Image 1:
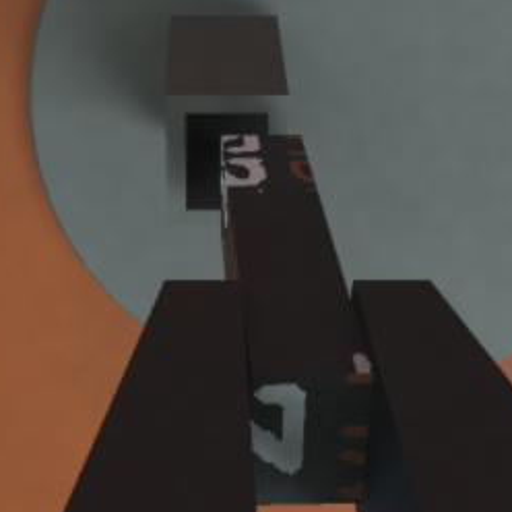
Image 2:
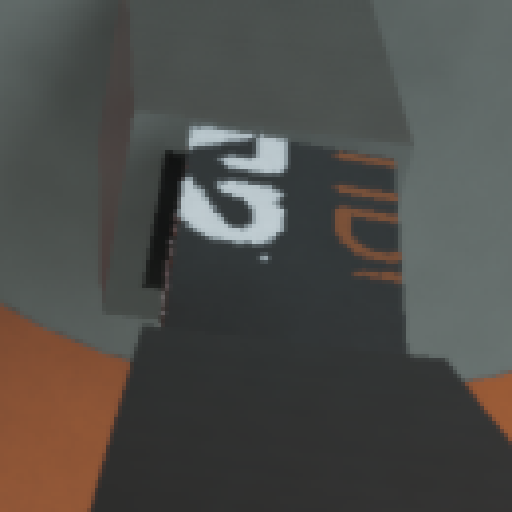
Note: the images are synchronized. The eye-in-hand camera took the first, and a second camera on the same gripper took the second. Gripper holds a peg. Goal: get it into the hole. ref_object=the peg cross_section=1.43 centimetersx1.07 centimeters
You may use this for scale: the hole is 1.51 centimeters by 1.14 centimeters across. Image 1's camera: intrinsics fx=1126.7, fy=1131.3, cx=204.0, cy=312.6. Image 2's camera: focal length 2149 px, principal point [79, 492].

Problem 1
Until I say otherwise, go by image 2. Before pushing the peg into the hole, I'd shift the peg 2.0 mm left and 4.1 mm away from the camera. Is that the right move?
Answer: Not yet. Tilt the peg's back end 5° right and 3° away from the camera, pivoting on its tip. Then make that move, and slide it straight in.

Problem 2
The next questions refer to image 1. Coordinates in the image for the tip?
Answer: [259, 185]

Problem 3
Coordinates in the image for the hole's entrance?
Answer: [226, 163]

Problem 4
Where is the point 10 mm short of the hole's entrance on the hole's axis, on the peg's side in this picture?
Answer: [227, 197]

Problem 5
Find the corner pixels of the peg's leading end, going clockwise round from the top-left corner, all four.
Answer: [221, 135], [300, 134], [296, 232], [220, 233]

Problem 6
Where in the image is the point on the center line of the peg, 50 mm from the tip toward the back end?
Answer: [297, 381]

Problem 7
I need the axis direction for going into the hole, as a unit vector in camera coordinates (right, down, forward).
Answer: [0.00, -0.57, 0.82]

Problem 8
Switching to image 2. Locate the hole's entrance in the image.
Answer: [253, 231]

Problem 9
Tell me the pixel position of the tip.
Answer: [279, 210]

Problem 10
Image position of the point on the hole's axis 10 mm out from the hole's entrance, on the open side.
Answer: [263, 298]

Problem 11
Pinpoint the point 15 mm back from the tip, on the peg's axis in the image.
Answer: [274, 307]

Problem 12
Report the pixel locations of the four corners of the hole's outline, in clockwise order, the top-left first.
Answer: [165, 149], [369, 174], [338, 309], [142, 286]

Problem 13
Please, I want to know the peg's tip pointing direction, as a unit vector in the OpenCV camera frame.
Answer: [0.10, -0.53, 0.84]

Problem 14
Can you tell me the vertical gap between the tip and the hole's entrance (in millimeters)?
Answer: 5.3 mm

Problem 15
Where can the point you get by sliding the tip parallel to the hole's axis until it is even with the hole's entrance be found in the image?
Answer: [273, 177]

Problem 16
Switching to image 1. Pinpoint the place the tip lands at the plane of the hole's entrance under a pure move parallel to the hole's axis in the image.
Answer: [258, 167]
